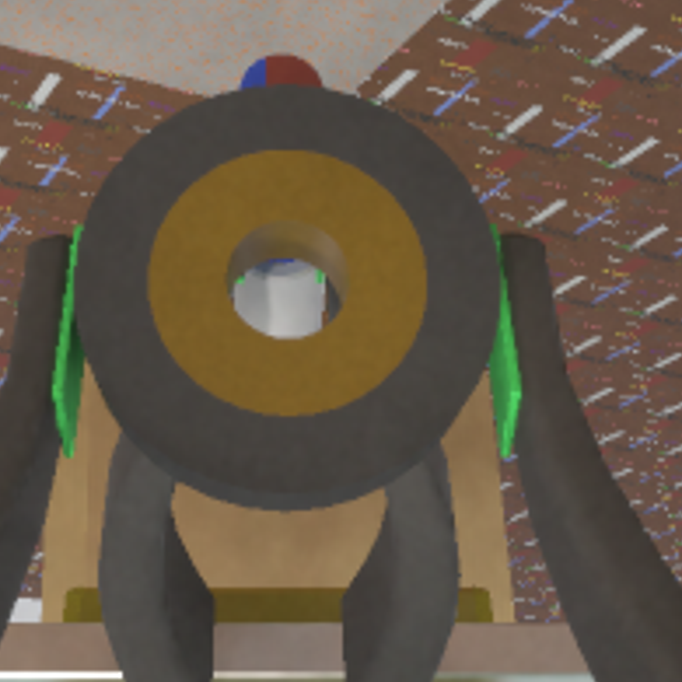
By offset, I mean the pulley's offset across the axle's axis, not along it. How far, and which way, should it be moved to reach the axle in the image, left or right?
0.7 mm left
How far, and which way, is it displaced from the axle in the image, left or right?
0.7 mm right
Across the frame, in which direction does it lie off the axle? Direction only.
right
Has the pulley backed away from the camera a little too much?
No
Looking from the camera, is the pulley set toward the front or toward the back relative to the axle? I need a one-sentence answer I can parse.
It is set toward the front.
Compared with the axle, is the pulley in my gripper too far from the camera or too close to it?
It's too close to the camera.
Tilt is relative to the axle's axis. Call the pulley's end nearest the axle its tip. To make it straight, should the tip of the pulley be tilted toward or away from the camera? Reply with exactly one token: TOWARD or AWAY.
TOWARD
